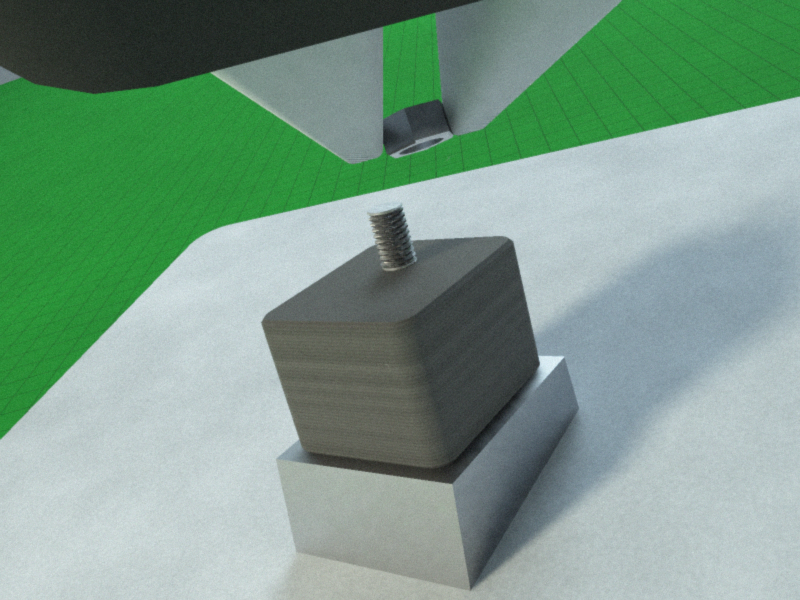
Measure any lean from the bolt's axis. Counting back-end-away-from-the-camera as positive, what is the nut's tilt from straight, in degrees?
18 degrees

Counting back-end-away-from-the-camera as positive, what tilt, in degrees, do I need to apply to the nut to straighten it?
-18 degrees

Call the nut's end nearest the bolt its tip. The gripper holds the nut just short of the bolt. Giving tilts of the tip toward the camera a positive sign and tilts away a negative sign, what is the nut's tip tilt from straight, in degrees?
+18°

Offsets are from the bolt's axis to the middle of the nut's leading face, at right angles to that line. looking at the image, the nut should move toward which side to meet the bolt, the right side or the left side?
the left side

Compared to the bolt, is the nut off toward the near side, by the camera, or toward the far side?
Toward the near side, 7 mm.

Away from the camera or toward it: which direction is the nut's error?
Toward the camera.

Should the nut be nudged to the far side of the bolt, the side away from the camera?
Yes

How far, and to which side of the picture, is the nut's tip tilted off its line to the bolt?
5° to the right

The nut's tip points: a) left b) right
b

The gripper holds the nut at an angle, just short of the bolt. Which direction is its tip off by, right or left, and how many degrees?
Right, 5 degrees
